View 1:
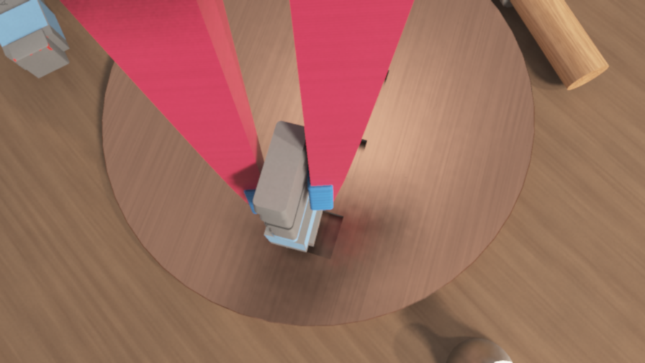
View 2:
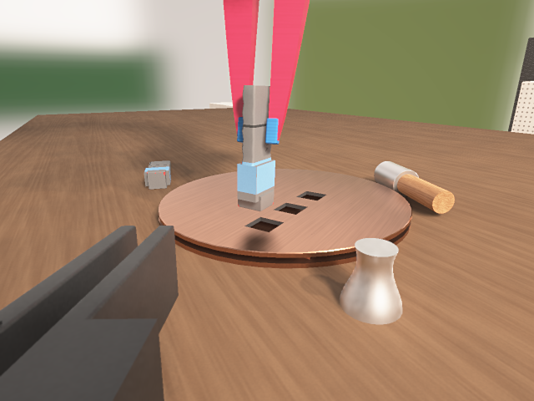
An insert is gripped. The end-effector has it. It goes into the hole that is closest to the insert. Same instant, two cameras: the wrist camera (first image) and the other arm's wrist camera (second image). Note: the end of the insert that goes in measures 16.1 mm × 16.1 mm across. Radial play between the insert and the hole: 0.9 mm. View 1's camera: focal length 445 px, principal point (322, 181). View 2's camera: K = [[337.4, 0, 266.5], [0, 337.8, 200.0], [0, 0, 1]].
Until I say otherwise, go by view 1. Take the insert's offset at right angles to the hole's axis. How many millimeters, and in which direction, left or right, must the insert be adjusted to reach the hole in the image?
6.0 mm, right
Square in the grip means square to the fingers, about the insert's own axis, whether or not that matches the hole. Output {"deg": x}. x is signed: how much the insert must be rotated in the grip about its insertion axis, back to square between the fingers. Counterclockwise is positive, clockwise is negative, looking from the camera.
{"deg": 18}
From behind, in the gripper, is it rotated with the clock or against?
with
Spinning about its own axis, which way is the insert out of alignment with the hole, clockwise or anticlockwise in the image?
It's out anticlockwise.
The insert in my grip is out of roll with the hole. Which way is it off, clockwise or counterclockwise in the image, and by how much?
Counterclockwise, by 3°.
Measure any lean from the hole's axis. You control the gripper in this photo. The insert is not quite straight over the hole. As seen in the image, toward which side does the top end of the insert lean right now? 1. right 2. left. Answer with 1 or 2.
1
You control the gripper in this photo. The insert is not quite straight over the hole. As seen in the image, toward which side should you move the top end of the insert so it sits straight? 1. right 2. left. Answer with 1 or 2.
2
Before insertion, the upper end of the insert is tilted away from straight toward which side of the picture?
Right
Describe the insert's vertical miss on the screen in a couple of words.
Too far up
